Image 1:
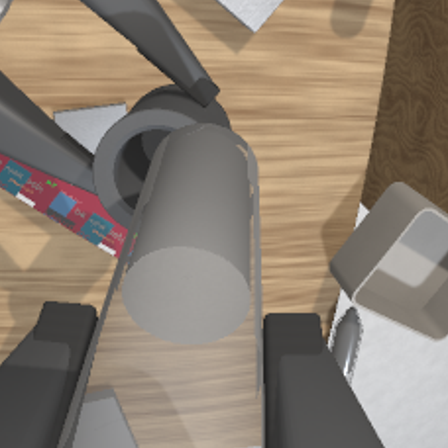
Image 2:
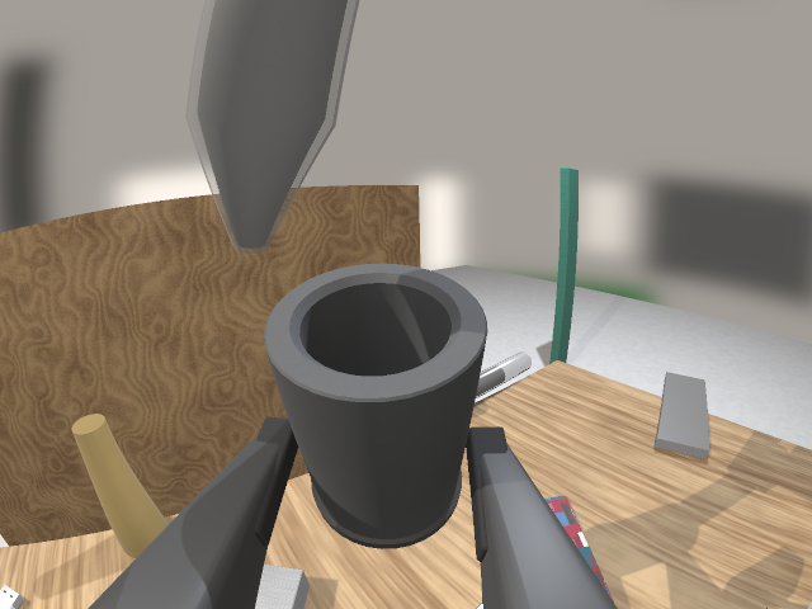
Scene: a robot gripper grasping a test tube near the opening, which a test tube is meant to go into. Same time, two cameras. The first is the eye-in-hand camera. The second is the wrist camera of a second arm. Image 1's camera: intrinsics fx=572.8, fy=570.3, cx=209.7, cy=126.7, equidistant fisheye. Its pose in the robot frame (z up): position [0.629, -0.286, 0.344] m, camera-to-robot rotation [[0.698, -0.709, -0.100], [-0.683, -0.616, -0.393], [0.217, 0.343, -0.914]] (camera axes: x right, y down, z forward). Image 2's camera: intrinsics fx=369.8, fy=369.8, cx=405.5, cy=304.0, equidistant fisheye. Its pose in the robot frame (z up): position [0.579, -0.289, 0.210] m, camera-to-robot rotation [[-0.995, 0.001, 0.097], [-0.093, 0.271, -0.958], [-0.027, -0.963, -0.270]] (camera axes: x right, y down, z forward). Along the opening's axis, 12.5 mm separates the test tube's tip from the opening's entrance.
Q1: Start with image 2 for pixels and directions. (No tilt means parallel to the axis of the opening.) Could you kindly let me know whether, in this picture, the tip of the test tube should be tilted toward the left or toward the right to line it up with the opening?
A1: The tip should be tilted toward the right.
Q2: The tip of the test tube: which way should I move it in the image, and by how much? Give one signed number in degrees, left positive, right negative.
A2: -12.1°
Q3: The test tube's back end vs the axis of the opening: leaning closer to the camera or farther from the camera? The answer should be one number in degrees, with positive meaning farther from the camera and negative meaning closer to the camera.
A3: 4.3
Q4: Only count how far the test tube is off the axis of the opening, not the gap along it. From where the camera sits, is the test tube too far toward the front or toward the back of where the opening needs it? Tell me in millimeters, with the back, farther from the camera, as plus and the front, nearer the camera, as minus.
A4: +9 mm
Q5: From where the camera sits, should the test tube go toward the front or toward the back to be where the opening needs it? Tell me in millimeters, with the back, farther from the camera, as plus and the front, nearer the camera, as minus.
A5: -9 mm
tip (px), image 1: (210, 134)
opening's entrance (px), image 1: (157, 175)
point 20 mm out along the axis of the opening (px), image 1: (147, 194)
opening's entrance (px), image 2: (374, 315)
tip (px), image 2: (251, 247)
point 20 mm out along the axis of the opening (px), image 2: (369, 208)
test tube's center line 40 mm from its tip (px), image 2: (277, 18)
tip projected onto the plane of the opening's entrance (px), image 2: (264, 305)
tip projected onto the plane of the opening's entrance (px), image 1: (212, 126)
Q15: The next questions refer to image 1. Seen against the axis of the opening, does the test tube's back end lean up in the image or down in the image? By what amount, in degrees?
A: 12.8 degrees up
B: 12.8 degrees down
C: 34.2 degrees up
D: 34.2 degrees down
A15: B
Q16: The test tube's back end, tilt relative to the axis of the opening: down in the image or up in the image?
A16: down
